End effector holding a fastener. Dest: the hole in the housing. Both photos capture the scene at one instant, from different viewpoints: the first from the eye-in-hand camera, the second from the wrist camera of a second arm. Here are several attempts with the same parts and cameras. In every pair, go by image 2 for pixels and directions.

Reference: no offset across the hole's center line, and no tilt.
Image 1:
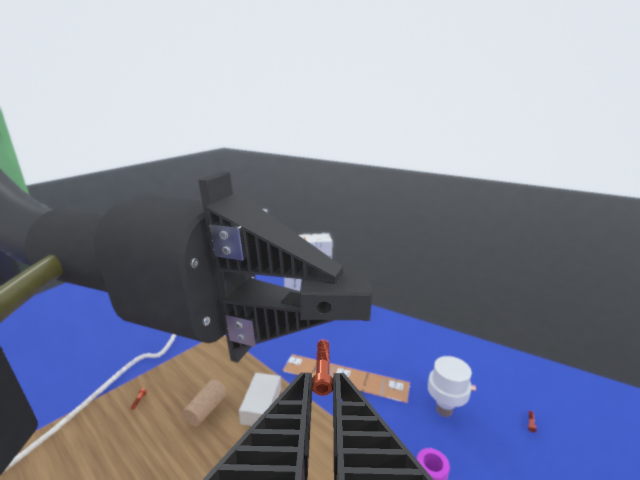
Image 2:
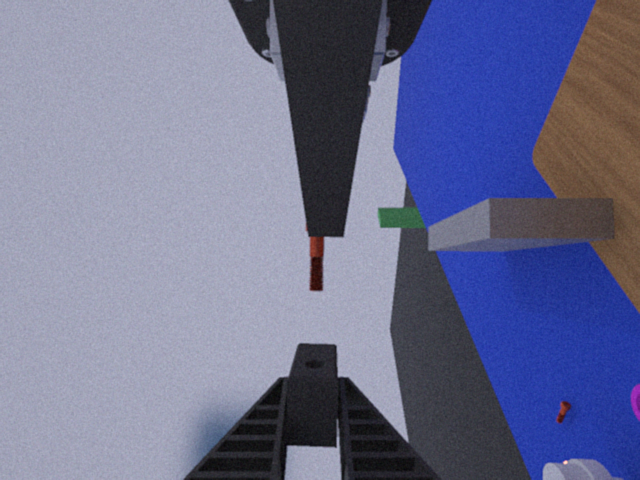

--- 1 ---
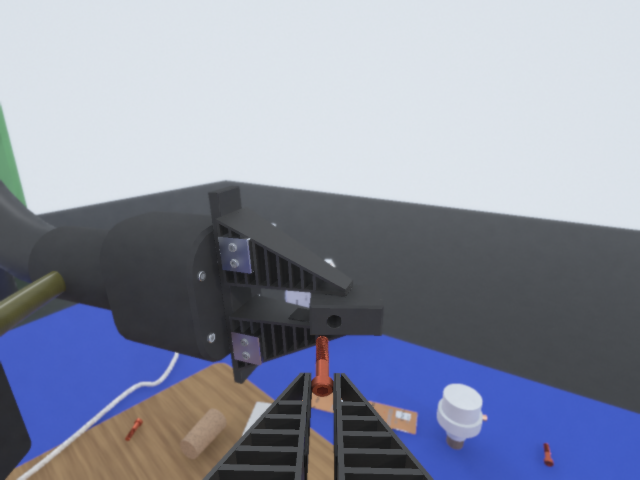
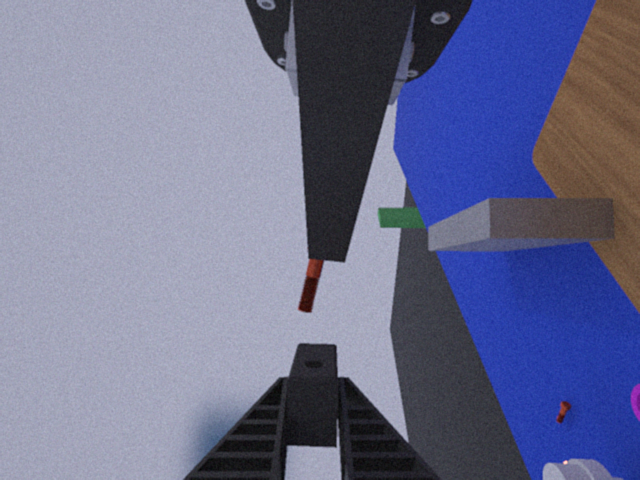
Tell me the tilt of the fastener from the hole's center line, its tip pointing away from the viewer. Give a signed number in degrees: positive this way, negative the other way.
-0.5
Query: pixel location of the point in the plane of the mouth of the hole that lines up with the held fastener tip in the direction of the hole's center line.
[303, 369]

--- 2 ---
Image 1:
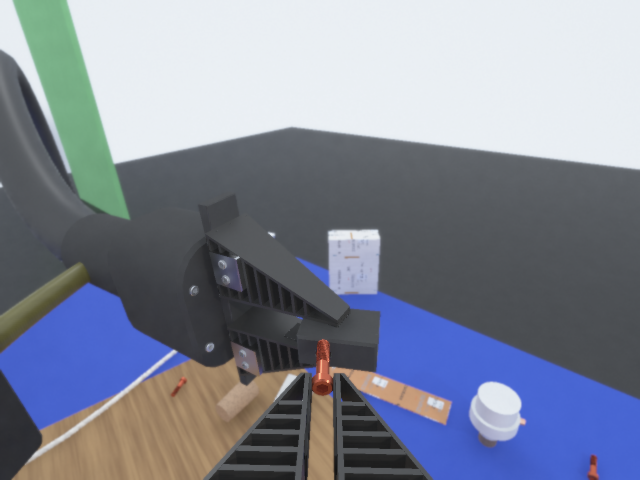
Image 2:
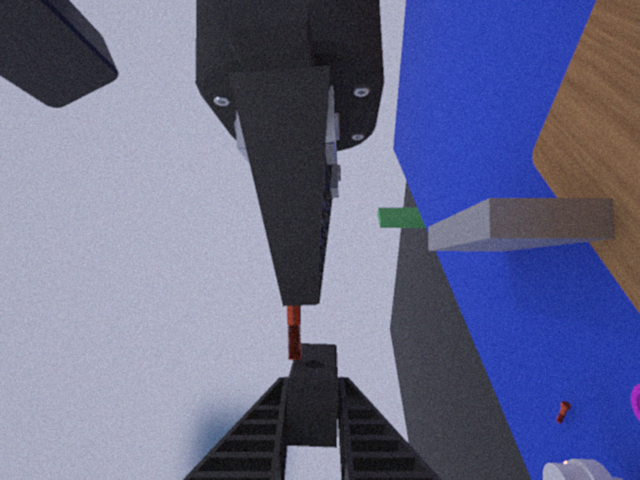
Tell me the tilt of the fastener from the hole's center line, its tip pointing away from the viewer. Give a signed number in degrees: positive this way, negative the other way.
-10.5
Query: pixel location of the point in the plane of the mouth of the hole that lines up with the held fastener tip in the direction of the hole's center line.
[294, 362]

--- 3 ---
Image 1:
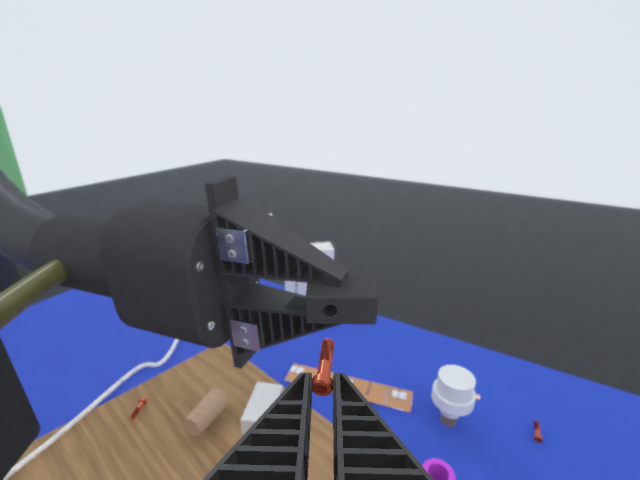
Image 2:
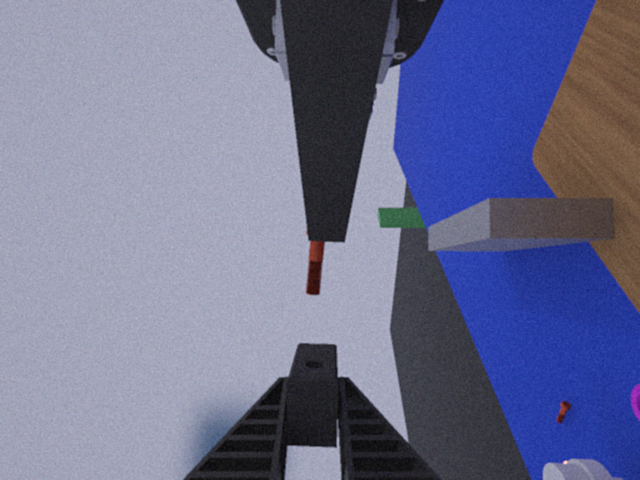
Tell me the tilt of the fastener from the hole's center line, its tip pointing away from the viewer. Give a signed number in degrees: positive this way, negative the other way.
6.0
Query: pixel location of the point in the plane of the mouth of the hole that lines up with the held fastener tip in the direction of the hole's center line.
[311, 364]

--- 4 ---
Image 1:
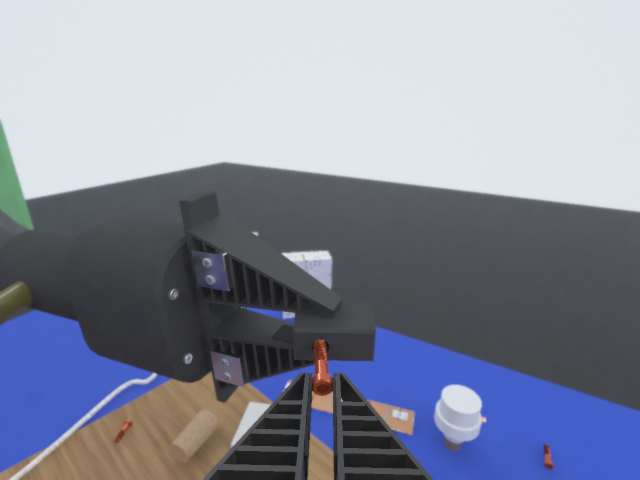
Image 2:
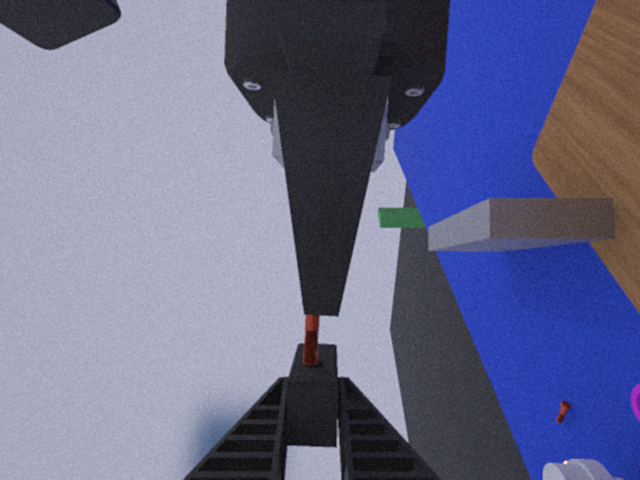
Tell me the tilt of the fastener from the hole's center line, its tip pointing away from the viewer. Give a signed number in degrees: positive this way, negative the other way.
-3.8
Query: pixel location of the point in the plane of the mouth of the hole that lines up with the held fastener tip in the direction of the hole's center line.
[309, 364]
